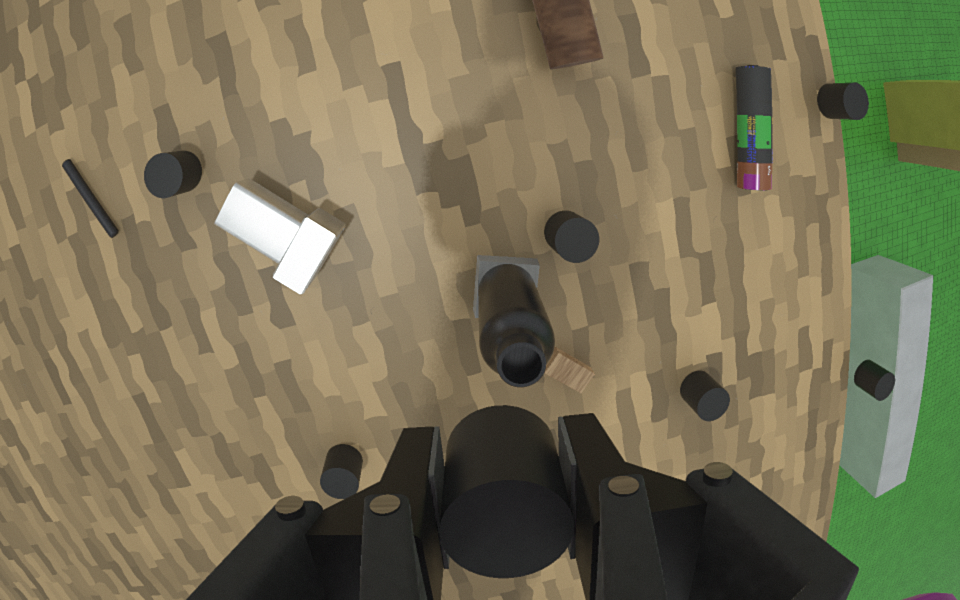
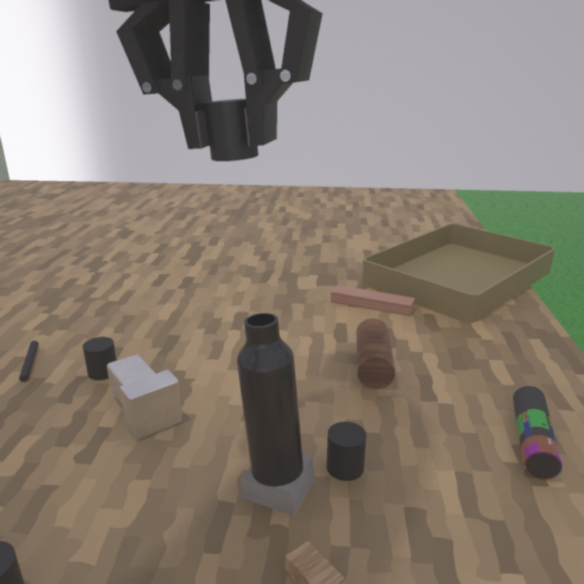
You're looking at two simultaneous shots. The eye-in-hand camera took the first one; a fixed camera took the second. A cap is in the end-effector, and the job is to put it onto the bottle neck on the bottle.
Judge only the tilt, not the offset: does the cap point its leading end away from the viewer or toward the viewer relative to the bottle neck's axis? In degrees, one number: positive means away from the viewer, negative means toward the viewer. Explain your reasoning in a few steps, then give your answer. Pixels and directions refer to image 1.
If it were straight, the cap would be seen about 33° from end-on
It's seen about 33° from end-on
Its rear end leans 33 - 33 = 0°
Answer: 0
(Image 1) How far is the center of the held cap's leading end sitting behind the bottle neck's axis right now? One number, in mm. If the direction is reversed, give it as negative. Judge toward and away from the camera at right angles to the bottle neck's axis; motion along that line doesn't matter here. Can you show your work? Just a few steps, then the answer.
Image 1: leading end at [500, 452], bottle neck at [521, 365]
Image 2: leading end at [235, 157], bottle neck at [260, 319]
Let g be the gap along the axis, d the offset away from image 1's camera, and s the offset to the right in image 1
s ≈ -8.7 mm
In image 1 it looks 17.2 mm out along the axis: 0.41 g + 0.91 d + 0.05 s = 17.2
In image 2 it looks 79.2 mm out along the axis: 0.91 g - 0.4 d - 0.12 s = 79.2
Solving: g = 78.8 mm, d = -16.1 mm
Answer: -16.1
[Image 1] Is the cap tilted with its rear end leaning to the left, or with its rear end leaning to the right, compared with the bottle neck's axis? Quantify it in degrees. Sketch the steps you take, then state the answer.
Leading end at [500, 452]
20 mm back along its center line: [505, 511]
If it were straight, that would be at [505, 511]
The difference has a component of 0.0 px to the right
At about 5.58 px/mm, that's 0.0 / 5.58 = 0.0 mm
Its rear end leans asin(0.0 / 20) = 0° that way
Answer: 0°
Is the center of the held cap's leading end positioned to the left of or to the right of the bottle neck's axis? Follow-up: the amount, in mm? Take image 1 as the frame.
left, 8.7 mm
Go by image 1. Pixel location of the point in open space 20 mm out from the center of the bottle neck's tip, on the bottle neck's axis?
[526, 390]
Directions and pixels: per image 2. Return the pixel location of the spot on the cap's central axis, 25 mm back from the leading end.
[228, 102]
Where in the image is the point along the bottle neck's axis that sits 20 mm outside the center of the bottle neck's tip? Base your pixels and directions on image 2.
[256, 283]
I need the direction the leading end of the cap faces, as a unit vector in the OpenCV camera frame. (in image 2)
[0.08, 0.92, 0.38]
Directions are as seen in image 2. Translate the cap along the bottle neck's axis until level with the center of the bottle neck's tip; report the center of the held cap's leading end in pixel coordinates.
[252, 306]
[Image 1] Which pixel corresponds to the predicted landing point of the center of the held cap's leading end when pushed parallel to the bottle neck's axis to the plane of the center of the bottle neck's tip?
[490, 326]
